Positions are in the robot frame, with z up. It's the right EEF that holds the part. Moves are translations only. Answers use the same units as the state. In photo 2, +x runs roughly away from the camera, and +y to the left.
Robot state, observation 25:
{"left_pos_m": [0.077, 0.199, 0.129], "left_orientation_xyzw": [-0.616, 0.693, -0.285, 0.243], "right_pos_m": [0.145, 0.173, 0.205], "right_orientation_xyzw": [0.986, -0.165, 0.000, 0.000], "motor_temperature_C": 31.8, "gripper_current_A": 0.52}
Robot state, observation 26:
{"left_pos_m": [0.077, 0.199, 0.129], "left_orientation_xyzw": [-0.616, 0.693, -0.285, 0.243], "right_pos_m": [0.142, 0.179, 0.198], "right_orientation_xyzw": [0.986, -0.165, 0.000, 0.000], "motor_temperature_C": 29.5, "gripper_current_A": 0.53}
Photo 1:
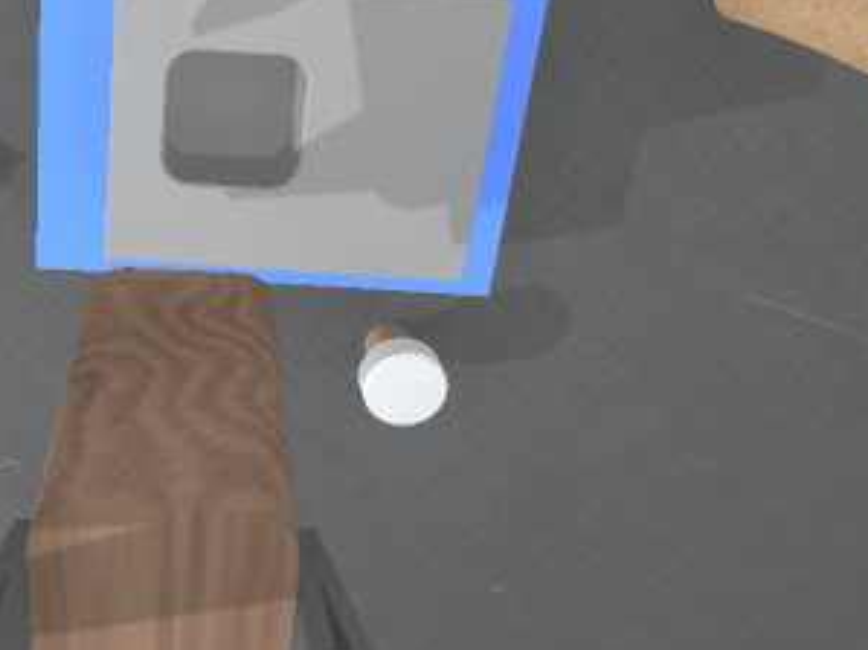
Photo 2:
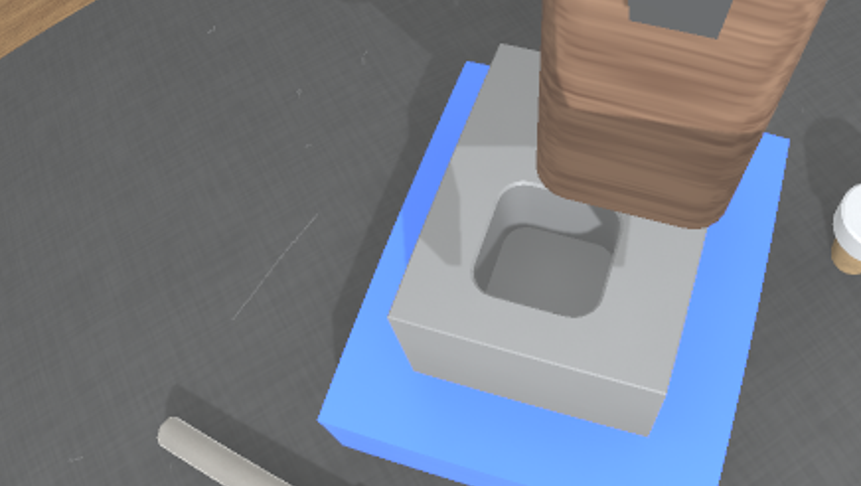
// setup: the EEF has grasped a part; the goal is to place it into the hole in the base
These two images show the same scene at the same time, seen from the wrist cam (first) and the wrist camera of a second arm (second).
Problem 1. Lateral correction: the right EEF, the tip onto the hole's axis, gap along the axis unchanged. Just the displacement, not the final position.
[0.018, 0.015, 0.000]
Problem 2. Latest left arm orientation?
[-0.616, 0.693, -0.285, 0.243]
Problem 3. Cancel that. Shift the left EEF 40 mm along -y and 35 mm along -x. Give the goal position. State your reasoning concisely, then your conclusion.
Now at [0.077, 0.199, 0.129]
Move by [-0.035, -0.040, 0.000]
x: 0.077 - 0.035 = 0.042
y: 0.199 - 0.040 = 0.159
z: 0.129 + 0.000 = 0.129
=> [0.042, 0.159, 0.129]
